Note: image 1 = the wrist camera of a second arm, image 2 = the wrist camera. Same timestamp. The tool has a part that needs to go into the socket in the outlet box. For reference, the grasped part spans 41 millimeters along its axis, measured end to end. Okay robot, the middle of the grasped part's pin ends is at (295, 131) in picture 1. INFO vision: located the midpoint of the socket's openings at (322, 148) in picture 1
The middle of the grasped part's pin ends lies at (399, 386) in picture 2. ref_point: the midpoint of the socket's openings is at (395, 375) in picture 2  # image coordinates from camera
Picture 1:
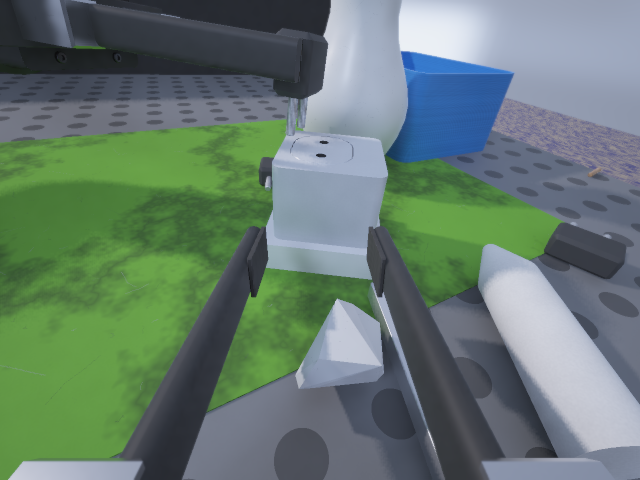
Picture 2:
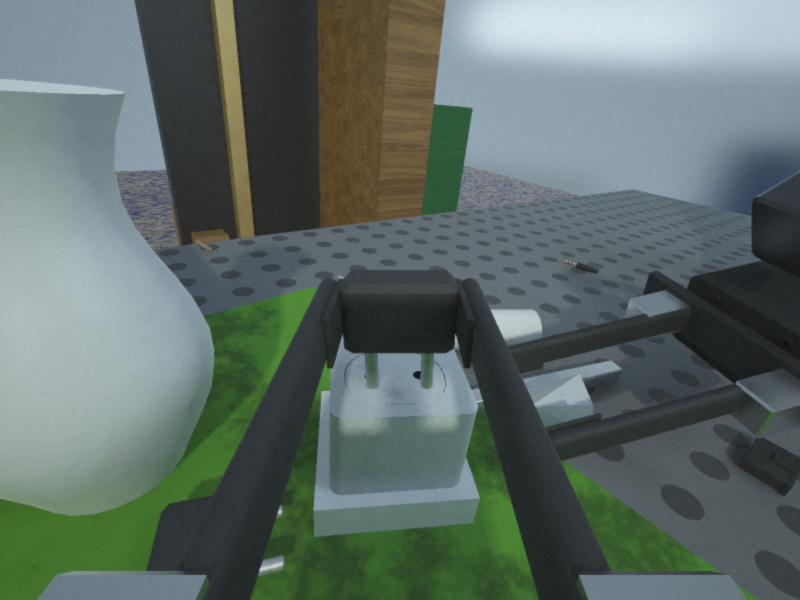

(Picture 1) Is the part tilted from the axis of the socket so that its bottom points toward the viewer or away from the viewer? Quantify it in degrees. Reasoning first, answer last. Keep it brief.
If it were straight, the part would be seen about 72° from end-on
It's seen about 77° from end-on
Its top leans 77 - 72 = 5° away from the viewer, so its bottom points toward the viewer
Final answer: Toward, 5°
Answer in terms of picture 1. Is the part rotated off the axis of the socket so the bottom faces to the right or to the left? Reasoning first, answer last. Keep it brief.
Bottom at (295, 131)
30 mm back along its center line: (302, 63)
If it were straight, that would be at (297, 63)
The difference has a component of 4.7 px to the right
At about 2.24 px/mm, that's 4.7 / 2.24 = 2.1 mm
Its top leans asin(2.1 / 30) = 4° that way, so its bottom points to the left
Final answer: Left
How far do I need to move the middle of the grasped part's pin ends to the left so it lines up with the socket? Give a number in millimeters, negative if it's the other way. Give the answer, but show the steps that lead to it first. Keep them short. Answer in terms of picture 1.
Bottom at (295, 131), socket at (322, 148)
Gap along the axis ≈ 7.3 mm
Pushed straight in, it lands at (295, 145)
Its miss has a component of 27.5 px to the left
Scale that way ≈ 1.93 px/mm
Offset = 27.5 / 1.93 = 14.2 mm
Final answer: -14.2
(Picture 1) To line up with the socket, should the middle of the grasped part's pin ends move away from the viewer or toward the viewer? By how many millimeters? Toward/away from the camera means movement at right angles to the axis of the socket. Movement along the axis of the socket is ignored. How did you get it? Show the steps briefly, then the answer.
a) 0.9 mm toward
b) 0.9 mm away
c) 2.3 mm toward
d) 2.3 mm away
Picture 1: bottom at (295, 131), socket at (322, 148)
Picture 2: bottom at (399, 386), socket at (395, 375)
Let g be the gap along the axis, d the offset away from picture 1's camera, and s the offset to the right in picture 1
s ≈ -14.2 mm
In picture 1 it looks 7.4 mm out along the axis: 0.94 g + 0.35 d + 0.02 s = 7.4
In picture 2 it looks 1.8 mm across the axis (right is positive): -0.96 d - 0.28 s = 1.8
Solving: g = 7.3 mm, d = 2.3 mm
Final answer: c
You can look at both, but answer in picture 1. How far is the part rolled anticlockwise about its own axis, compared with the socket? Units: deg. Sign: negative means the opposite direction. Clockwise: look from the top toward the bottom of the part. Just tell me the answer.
-8
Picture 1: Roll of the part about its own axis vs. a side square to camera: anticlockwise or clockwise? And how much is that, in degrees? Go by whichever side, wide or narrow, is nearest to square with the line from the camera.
Clockwise, 15°
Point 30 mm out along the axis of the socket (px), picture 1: (327, 84)
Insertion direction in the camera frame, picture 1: [-0.07, 0.79, 0.60]
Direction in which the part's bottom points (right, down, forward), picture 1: [-0.14, 0.83, 0.54]
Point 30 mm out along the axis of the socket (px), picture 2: (402, 309)
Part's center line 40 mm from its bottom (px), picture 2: (399, 280)
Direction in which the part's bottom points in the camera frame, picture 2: [0.00, 0.91, 0.42]
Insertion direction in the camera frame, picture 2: [-0.09, 0.88, 0.46]
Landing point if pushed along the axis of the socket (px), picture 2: (397, 401)
